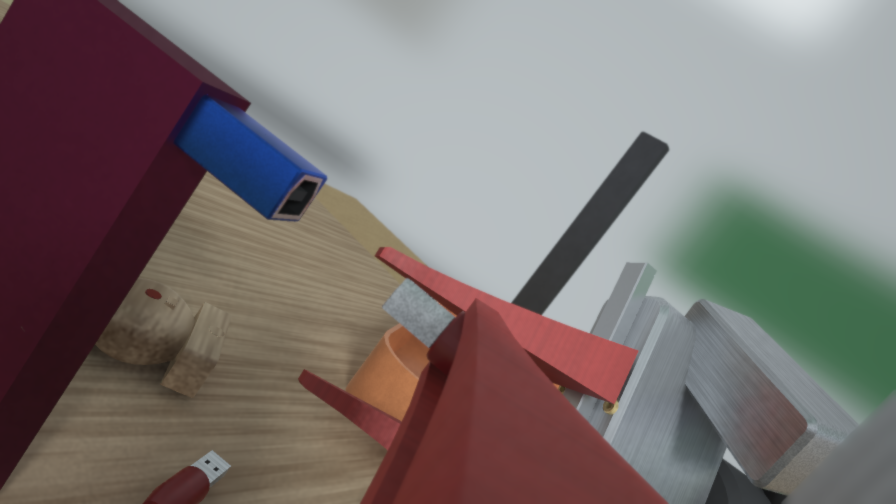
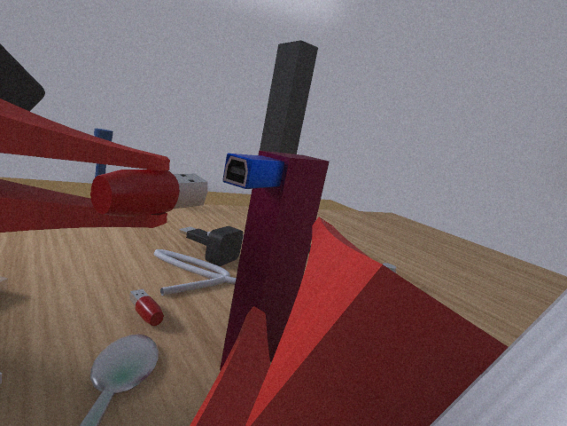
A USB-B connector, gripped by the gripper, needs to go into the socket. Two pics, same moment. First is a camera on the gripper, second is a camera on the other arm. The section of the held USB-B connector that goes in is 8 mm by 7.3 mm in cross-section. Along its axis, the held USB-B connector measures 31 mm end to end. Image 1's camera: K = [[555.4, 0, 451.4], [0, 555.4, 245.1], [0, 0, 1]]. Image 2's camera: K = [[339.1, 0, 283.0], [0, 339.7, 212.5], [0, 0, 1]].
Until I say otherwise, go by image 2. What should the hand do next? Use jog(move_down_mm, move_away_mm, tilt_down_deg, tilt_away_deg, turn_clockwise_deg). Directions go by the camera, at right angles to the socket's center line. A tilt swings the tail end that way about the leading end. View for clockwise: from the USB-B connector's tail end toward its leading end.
jog(-5.6, 4.5, -1, -2, -12)
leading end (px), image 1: (397, 293)
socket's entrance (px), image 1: (299, 198)
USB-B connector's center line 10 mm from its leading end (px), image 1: (436, 326)
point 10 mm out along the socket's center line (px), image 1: (339, 229)
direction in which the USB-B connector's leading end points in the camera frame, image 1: [-0.77, -0.61, 0.18]
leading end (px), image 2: (198, 188)
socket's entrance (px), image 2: (236, 170)
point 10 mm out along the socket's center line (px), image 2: (218, 170)
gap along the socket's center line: 25.0 mm
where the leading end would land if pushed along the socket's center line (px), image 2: (246, 185)
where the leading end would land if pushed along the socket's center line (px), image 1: (301, 217)
